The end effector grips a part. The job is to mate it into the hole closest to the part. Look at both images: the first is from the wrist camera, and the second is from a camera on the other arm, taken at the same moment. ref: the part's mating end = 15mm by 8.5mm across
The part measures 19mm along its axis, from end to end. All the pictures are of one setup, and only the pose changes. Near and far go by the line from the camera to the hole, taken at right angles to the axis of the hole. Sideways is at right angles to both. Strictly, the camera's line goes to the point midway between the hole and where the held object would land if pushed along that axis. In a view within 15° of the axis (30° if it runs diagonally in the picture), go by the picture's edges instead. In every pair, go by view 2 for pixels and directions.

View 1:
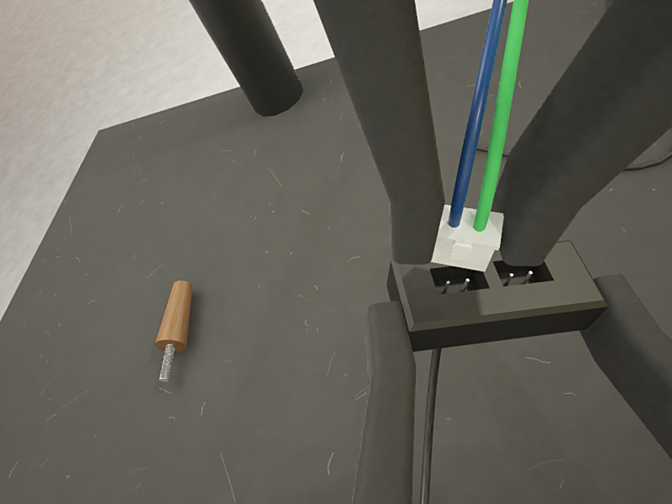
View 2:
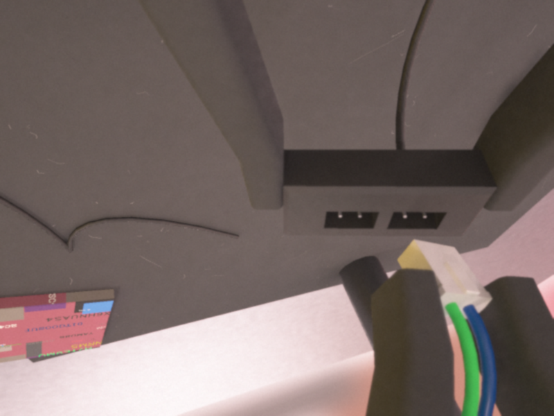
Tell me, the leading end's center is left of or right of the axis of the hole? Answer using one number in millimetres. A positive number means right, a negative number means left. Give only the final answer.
0.3
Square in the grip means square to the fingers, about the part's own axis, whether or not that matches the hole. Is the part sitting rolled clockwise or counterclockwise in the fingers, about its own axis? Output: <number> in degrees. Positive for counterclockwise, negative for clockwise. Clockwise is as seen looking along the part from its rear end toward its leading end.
-13
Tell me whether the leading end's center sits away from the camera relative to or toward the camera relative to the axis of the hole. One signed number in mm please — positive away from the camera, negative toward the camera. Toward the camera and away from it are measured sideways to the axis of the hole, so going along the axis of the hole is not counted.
2.8
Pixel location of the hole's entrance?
x=416, y=220

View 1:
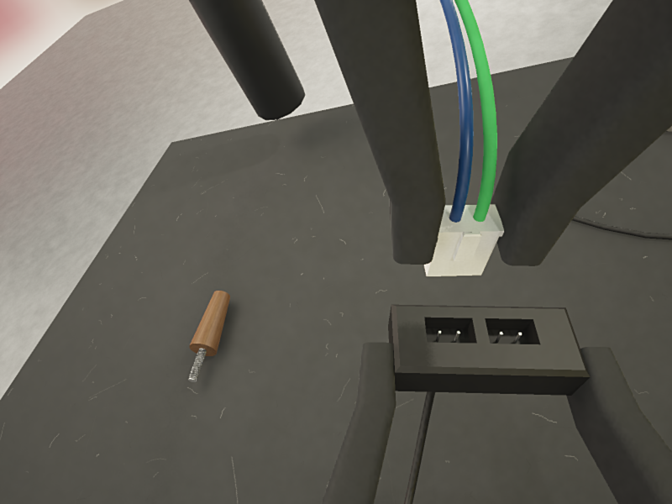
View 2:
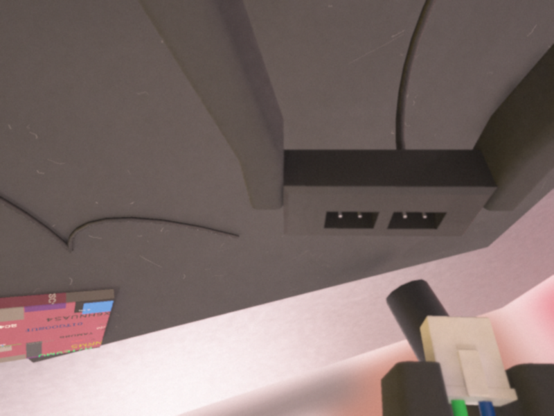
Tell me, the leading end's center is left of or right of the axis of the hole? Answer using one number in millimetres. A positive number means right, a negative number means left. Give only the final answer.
2.6
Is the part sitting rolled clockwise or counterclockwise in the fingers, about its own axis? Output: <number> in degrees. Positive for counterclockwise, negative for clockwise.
5
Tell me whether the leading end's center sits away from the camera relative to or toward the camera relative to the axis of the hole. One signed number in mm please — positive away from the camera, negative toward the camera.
5.6
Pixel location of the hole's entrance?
x=416, y=220

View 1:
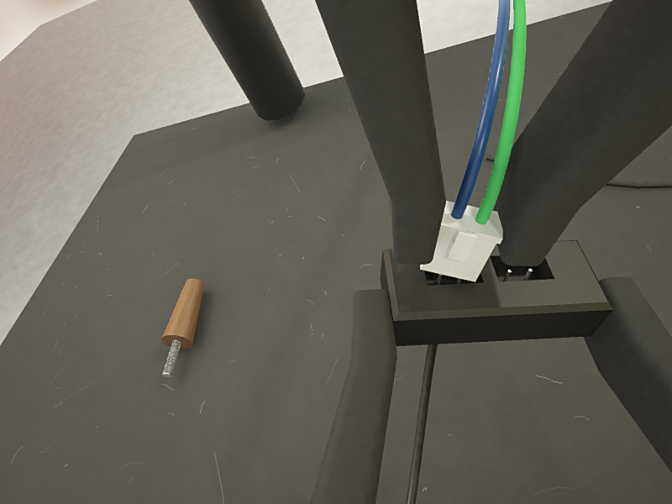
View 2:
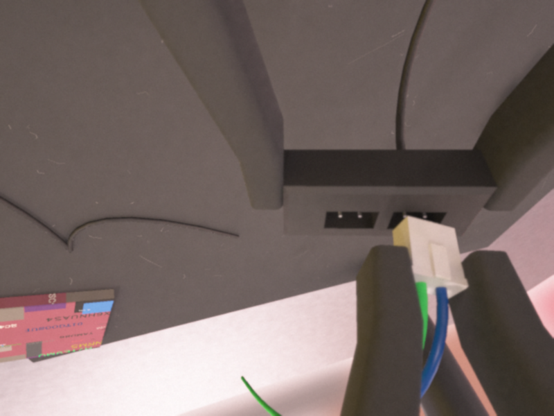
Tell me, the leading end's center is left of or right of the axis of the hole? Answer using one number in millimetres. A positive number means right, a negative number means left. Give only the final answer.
1.3
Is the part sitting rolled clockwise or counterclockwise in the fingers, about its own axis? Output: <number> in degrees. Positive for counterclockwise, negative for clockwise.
-11
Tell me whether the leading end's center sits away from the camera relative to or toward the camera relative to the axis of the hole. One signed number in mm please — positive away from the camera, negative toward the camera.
0.9
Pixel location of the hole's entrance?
x=416, y=220

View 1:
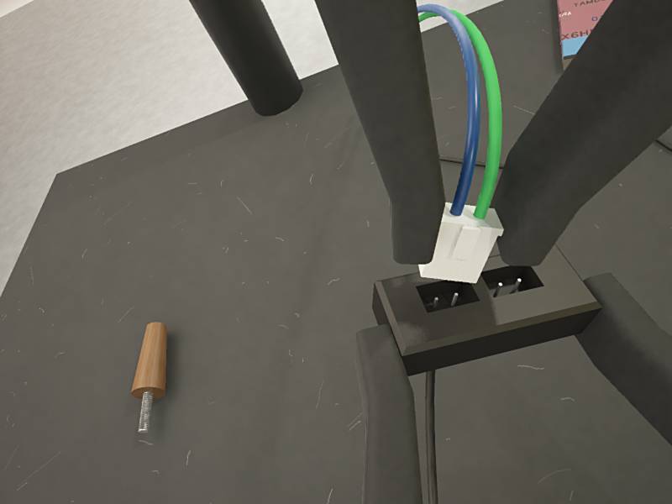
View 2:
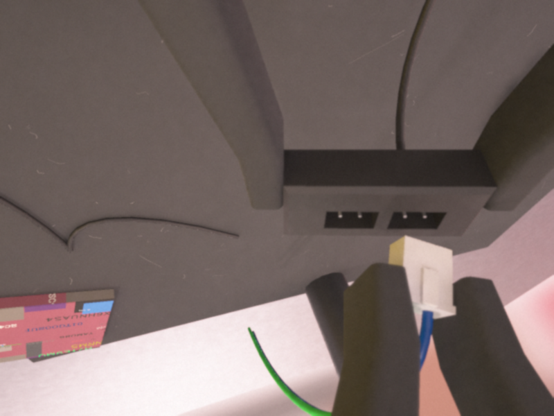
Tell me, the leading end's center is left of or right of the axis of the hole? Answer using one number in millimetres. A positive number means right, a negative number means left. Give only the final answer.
-0.6
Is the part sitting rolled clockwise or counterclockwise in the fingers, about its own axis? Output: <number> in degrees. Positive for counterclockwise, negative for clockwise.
1
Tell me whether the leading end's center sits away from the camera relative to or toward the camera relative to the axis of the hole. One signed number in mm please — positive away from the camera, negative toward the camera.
3.0
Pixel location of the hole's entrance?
x=416, y=220

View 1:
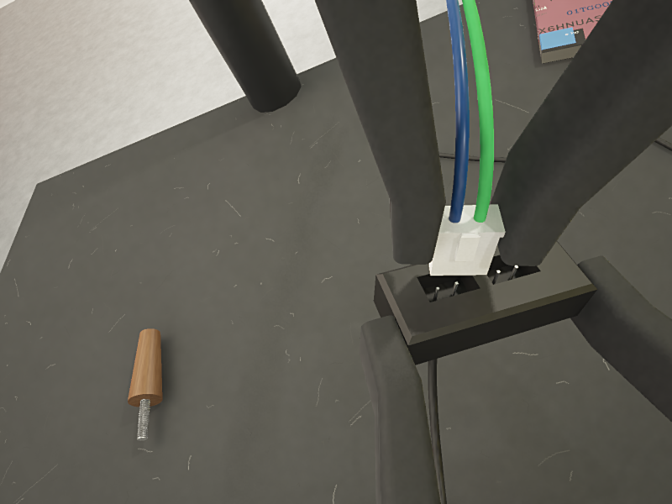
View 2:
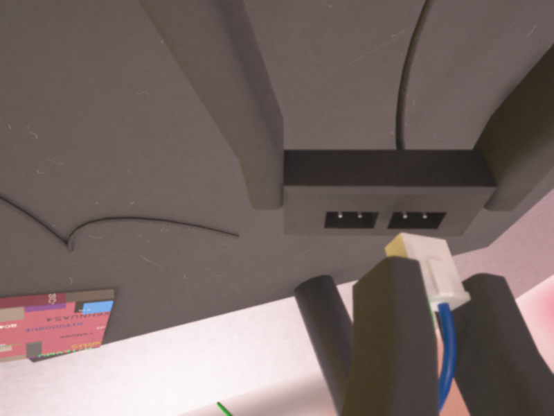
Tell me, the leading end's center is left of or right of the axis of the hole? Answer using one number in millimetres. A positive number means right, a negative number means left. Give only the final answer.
-1.9
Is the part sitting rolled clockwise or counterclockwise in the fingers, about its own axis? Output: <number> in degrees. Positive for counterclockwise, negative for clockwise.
0
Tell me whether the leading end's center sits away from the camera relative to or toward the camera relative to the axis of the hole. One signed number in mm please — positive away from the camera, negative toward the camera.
0.5
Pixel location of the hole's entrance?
x=416, y=220
